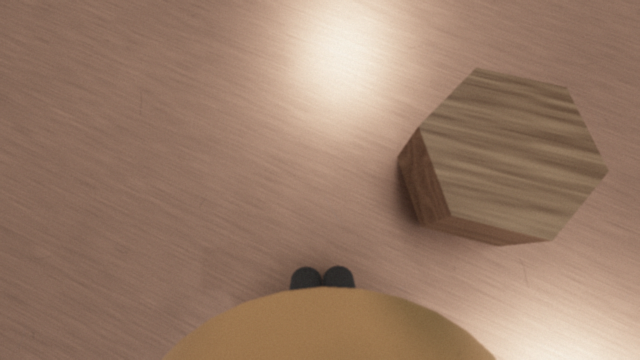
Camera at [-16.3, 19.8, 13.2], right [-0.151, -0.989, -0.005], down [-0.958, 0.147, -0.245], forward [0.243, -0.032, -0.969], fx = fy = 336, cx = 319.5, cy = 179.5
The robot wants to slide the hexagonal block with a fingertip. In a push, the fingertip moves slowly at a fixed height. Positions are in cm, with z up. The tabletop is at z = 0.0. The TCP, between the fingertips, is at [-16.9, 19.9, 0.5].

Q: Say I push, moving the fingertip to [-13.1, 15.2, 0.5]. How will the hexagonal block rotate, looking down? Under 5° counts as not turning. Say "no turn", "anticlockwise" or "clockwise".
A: clockwise

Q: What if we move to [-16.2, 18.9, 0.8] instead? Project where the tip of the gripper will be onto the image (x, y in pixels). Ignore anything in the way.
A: [345, 257]
